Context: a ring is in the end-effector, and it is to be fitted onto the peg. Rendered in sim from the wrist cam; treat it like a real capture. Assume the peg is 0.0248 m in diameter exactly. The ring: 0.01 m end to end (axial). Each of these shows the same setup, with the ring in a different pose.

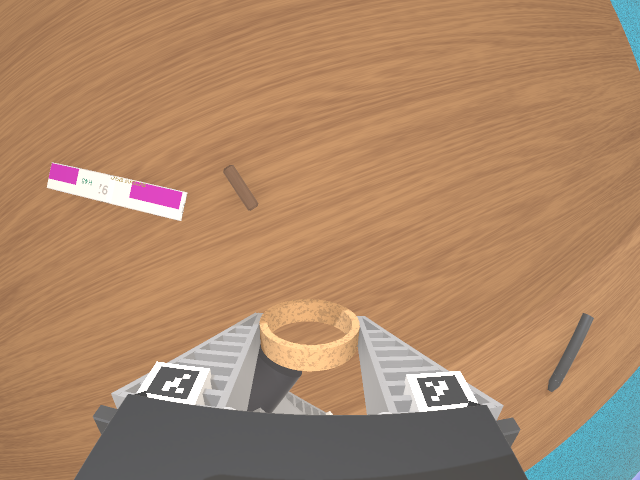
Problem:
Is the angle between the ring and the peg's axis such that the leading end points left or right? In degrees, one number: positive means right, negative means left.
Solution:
28
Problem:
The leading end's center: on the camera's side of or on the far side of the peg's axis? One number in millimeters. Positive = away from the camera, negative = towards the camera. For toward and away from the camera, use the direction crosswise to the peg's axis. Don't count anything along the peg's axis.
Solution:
-1.8
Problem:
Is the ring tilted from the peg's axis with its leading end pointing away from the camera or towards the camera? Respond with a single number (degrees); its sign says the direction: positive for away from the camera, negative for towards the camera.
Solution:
21
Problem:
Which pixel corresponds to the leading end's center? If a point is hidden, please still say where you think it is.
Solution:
(309, 341)
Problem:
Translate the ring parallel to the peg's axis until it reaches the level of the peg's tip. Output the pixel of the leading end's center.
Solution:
(289, 368)

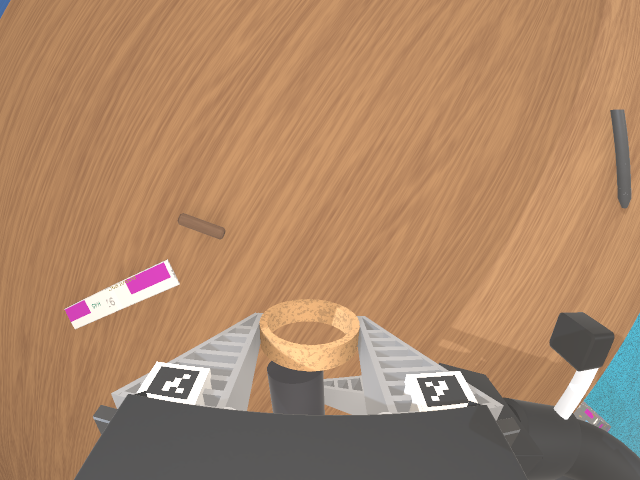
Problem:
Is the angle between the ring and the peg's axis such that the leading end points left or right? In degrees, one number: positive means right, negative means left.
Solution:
-4
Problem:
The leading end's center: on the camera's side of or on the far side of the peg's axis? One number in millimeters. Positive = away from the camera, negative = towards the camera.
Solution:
-0.7
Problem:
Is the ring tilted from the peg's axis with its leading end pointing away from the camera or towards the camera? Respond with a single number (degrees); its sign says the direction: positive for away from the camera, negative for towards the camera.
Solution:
4
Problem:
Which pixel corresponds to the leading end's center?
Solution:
(309, 341)
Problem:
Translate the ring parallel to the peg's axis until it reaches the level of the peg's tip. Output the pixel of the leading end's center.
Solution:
(310, 367)

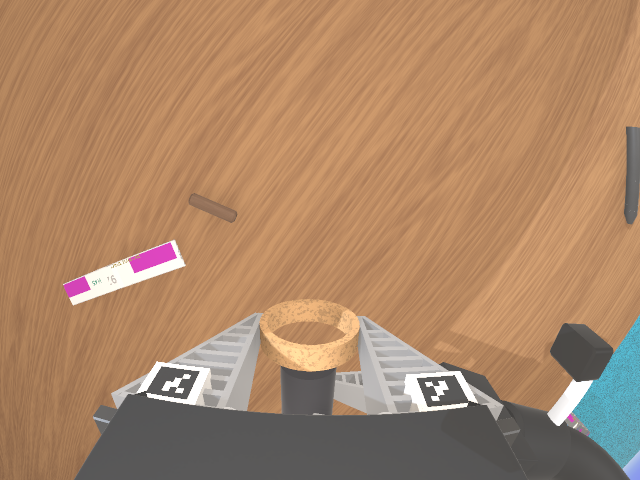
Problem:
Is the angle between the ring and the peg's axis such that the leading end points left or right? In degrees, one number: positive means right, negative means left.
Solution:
0
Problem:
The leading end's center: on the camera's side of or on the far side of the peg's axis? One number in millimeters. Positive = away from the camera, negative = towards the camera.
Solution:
0.0
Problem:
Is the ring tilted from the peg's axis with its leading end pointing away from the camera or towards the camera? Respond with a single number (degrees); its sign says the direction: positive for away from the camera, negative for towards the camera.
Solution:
0
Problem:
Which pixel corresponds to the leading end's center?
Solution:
(309, 341)
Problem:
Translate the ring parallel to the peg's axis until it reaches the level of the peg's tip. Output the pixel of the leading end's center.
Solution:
(308, 362)

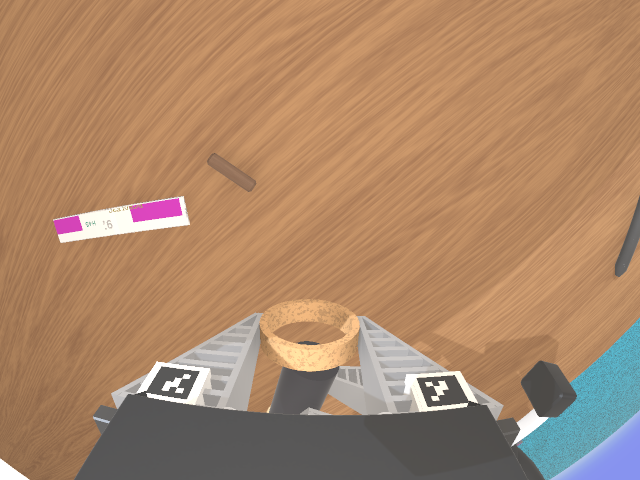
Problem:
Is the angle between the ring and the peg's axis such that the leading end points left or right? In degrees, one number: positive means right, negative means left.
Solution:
14
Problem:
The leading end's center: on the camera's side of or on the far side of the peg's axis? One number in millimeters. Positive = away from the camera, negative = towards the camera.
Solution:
-2.8
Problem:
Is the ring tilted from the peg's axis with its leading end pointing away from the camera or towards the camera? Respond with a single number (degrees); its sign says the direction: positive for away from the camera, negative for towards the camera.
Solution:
-6
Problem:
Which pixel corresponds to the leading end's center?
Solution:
(309, 341)
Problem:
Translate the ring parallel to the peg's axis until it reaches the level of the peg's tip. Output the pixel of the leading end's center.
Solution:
(302, 360)

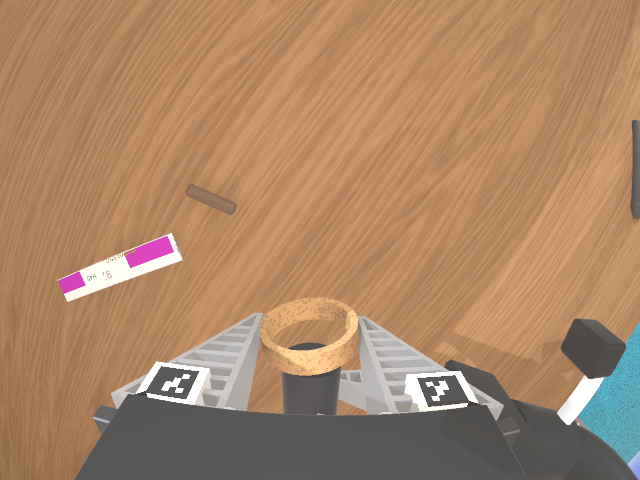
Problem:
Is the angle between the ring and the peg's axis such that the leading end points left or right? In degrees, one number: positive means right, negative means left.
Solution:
8
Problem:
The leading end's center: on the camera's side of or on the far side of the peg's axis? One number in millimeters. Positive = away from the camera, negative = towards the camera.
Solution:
7.1
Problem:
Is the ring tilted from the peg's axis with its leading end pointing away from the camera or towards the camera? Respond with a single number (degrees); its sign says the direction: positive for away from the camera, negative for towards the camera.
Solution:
5
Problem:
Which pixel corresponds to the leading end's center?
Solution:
(310, 342)
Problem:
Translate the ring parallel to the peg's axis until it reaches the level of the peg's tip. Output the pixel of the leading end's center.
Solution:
(310, 349)

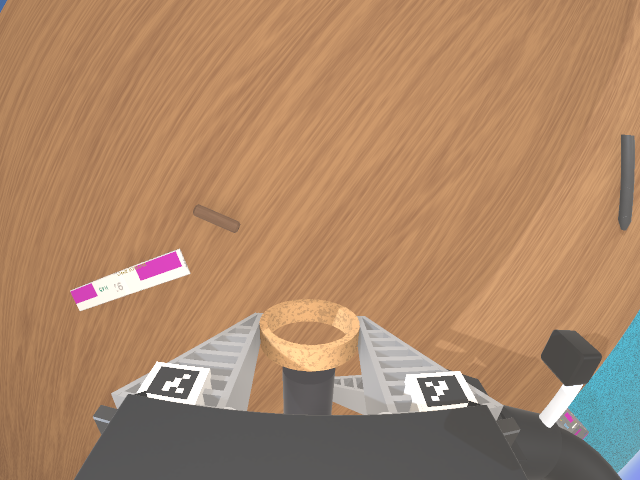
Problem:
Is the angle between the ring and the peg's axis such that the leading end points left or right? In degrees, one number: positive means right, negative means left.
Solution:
0
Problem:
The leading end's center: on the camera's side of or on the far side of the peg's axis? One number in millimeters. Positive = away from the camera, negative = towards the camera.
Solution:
-6.8
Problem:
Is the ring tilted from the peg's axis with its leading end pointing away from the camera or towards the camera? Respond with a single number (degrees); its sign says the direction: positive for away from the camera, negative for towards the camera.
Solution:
0
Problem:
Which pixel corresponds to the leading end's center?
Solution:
(309, 341)
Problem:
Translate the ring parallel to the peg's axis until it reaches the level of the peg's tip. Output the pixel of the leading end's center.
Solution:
(308, 376)

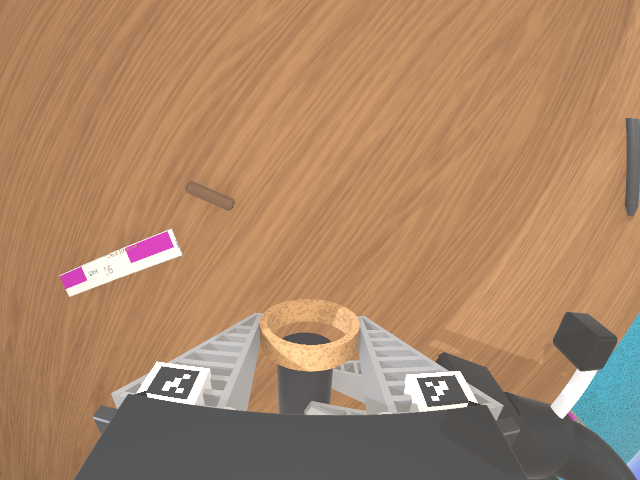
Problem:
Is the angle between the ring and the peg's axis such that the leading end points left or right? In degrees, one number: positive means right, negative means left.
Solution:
0
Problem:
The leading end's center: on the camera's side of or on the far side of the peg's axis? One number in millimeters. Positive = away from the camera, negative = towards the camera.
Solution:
0.3
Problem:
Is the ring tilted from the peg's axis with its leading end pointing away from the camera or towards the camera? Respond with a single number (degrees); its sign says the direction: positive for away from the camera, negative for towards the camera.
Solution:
0
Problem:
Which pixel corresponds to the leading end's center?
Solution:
(309, 341)
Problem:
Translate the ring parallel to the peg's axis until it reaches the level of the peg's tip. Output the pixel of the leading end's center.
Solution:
(308, 347)

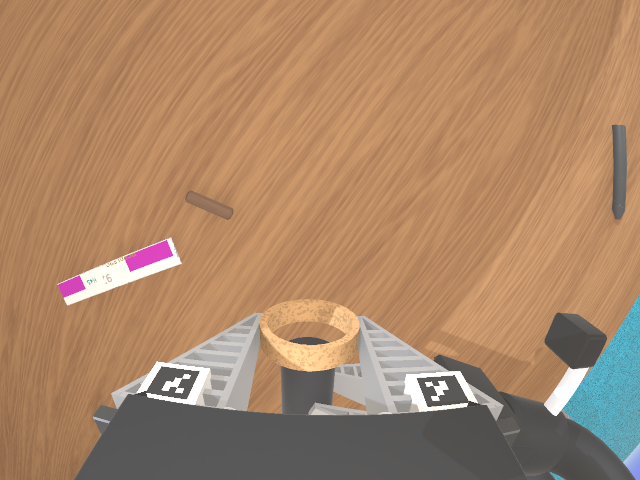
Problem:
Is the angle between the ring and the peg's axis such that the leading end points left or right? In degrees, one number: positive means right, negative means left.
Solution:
0
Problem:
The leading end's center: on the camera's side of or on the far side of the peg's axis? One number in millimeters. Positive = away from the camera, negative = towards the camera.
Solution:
-3.3
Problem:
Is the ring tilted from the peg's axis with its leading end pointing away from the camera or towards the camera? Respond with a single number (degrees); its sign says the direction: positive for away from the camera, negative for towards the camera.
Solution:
2
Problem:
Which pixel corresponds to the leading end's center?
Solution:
(309, 341)
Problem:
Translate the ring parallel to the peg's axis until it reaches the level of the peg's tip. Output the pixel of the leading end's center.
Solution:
(308, 355)
